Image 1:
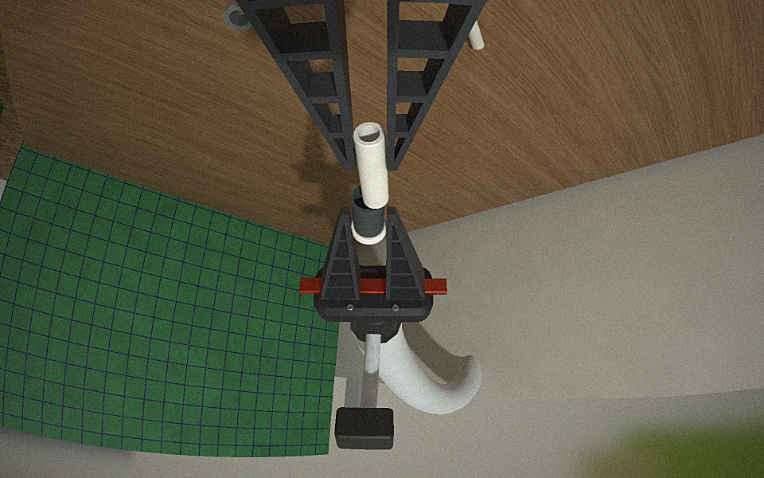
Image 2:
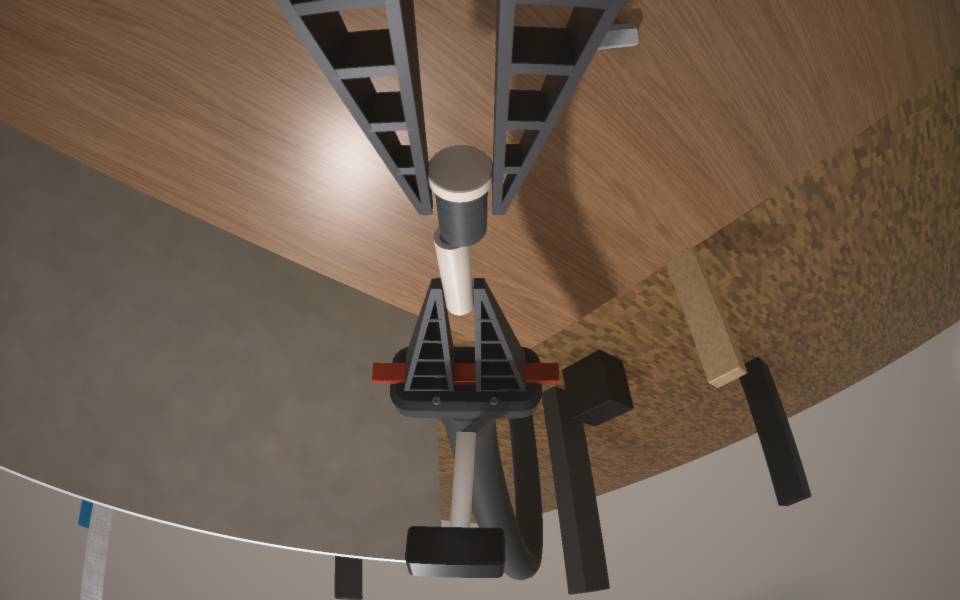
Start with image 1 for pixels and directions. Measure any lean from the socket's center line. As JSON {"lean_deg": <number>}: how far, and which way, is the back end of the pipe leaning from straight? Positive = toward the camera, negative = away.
{"lean_deg": 4}
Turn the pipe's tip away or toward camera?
toward
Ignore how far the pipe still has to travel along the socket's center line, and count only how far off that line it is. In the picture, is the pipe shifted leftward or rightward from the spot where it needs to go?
It's shifted rightward.
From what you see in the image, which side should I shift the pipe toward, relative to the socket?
The left
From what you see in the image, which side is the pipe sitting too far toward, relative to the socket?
The right
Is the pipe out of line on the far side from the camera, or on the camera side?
On the camera side, 2.1 mm.
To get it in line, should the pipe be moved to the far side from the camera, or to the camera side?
To the far side from the camera, 2.1 mm.
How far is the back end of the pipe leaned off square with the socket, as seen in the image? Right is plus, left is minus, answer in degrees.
-2°
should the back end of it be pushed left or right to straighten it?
right
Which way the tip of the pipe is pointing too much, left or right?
It points too much to the right.
